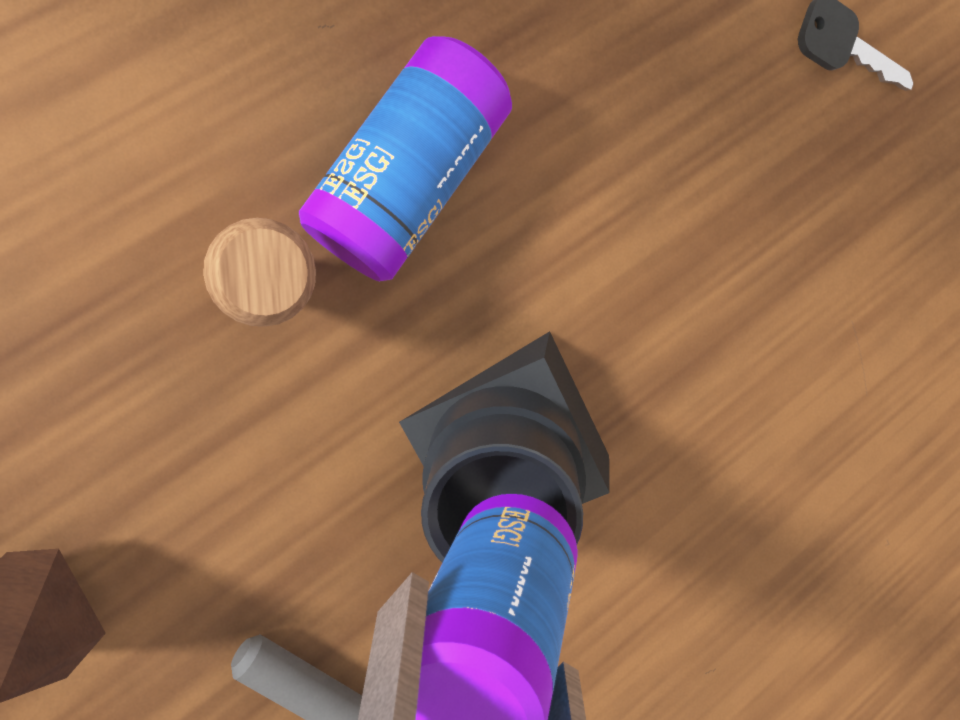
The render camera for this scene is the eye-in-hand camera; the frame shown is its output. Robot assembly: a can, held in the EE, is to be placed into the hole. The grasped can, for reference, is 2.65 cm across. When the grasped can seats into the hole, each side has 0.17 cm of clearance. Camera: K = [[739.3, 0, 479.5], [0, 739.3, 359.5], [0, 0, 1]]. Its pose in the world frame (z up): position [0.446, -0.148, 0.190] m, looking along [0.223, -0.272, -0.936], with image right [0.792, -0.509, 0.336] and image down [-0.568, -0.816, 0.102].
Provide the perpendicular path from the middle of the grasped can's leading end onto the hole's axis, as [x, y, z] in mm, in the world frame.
[-1.3, 5.3, -0.8]

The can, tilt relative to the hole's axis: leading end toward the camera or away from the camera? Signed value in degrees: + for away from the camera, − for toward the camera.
1

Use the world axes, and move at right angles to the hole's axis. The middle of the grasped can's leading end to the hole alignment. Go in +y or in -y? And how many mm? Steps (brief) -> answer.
Move right ≈ -4.1 mm, along [0.76, -0.52, 0.38]
Move away from the camera ≈ -3.7 mm, along [-0.49, -0.85, -0.20]
y: -4.1 × -0.52 + -3.7 × -0.85 = 5.3 mm
Final answer: +y, 5.3 mm

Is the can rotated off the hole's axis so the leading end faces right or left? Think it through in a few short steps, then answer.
Leading end at (518, 544)
50 mm back along its center line: (465, 702)
If it were straight, that would be at (517, 714)
The difference has a component of 51.9 px left
At about 6.27 px/mm, that's 51.9 / 6.27 = 8.3 mm
Its tail end leans asin(8.3 / 50) = 10° that way, so its leading end points right
Final answer: right

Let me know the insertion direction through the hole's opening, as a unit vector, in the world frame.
[0.43, -0.04, -0.90]

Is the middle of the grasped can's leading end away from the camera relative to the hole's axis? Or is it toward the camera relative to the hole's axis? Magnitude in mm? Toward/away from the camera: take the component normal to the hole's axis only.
away, 3.7 mm
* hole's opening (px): (501, 519)
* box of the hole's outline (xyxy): [436, 459, 567, 575]
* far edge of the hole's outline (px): (500, 575)
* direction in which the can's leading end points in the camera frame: [0.22, -0.27, 0.94]
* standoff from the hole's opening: 4.1 mm
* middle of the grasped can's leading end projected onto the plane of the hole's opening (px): (519, 534)
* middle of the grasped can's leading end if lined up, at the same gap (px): (501, 528)
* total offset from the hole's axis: 5.5 mm
